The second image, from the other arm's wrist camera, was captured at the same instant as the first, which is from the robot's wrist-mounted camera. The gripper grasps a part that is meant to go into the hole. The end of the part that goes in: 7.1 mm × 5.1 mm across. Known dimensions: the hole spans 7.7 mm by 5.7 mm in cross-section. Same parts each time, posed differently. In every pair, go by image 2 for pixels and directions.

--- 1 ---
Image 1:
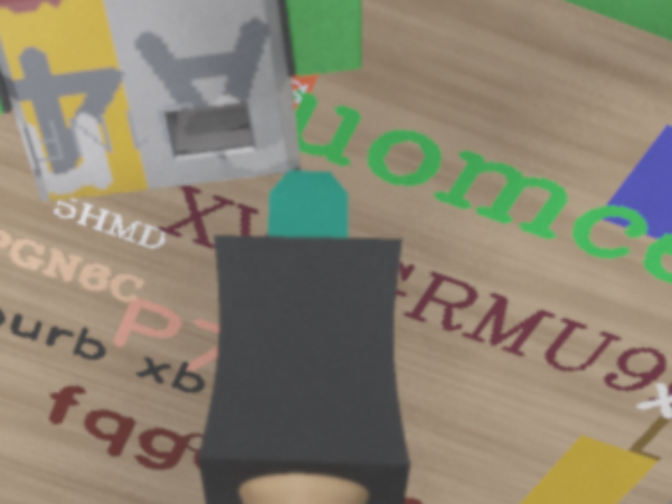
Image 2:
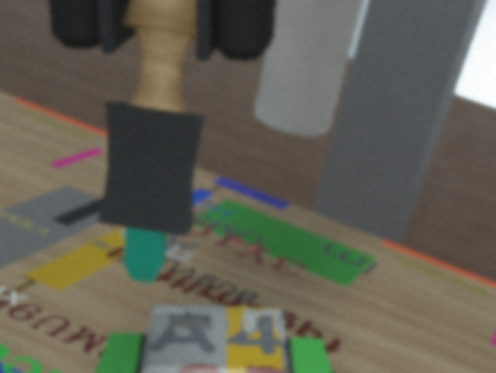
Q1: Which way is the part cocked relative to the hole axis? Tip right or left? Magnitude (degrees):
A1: 7.0 degrees left
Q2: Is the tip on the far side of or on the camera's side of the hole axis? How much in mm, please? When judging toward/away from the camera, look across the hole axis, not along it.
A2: 1.6 mm to the far side
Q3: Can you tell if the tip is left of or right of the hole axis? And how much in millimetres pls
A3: 8.9 mm left
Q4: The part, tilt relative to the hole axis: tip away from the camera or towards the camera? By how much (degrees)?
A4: 13.1 degrees towards

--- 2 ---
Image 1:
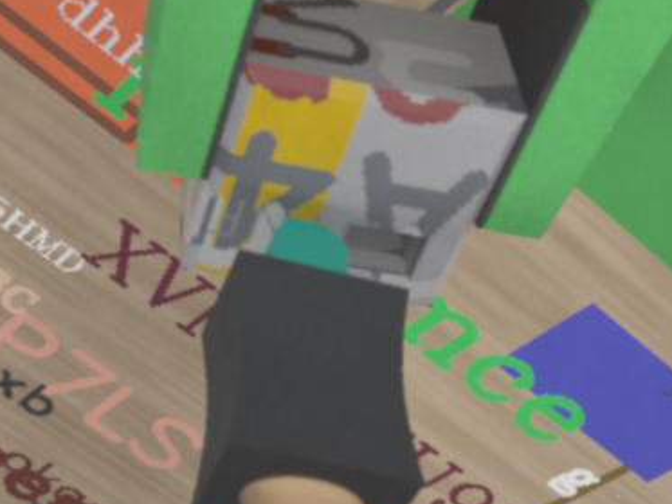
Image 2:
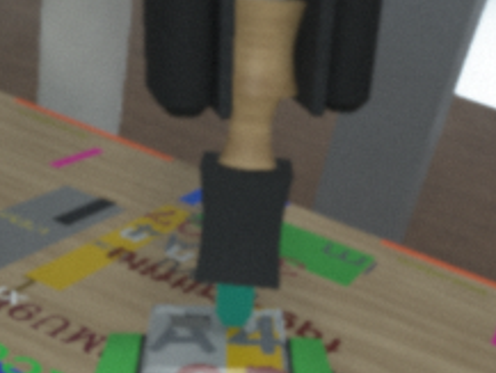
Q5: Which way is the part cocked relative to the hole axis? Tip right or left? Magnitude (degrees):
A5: 2.9 degrees left
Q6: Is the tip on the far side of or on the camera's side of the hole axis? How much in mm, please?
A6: 1.6 mm to the camera's side
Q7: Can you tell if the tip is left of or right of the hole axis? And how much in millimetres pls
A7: 8.5 mm right
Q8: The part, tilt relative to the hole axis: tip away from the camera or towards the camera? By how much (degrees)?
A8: 4.0 degrees towards

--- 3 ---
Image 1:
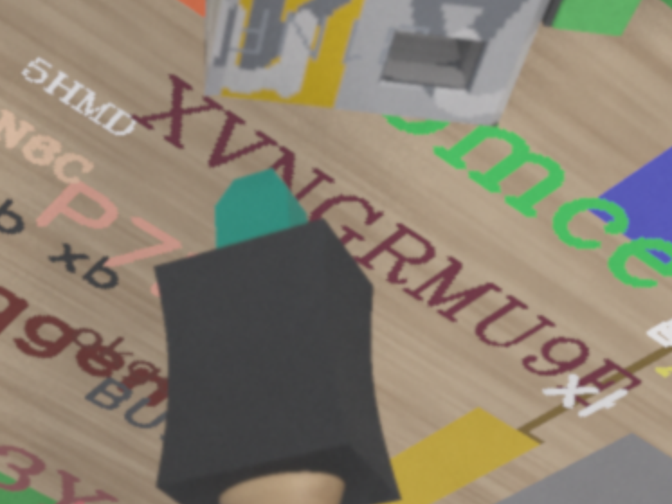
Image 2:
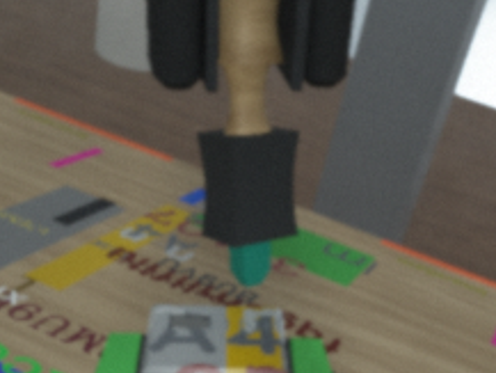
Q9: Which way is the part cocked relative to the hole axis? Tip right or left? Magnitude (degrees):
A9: 3.5 degrees right
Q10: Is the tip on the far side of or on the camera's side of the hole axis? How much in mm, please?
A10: 16.1 mm to the far side
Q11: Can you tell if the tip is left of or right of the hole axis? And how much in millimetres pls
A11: 12.3 mm right
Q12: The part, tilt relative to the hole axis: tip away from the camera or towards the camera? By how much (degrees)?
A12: 8.1 degrees towards
